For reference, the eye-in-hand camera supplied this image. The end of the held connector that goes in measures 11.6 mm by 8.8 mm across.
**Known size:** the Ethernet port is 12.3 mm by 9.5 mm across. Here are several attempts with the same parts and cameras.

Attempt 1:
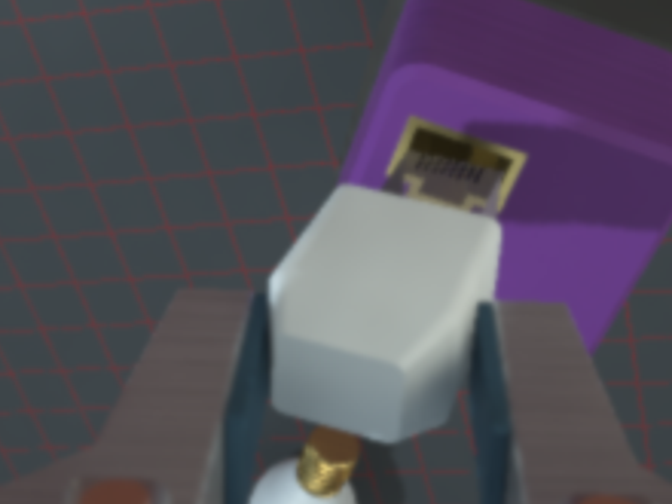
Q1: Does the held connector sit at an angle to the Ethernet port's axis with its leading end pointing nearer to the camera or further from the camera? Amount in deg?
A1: 8° further
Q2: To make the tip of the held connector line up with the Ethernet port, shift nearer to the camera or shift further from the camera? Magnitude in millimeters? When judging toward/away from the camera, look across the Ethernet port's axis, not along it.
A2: 0 mm
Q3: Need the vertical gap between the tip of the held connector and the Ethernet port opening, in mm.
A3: 4

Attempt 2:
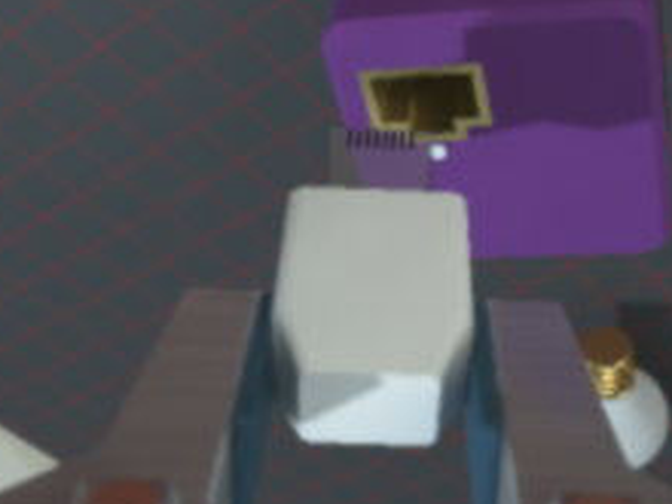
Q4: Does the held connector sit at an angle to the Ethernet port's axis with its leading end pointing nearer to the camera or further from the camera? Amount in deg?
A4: 10° further
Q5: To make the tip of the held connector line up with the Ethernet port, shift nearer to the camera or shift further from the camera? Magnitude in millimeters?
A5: 4 mm nearer
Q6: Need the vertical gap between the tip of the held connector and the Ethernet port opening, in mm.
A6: 6
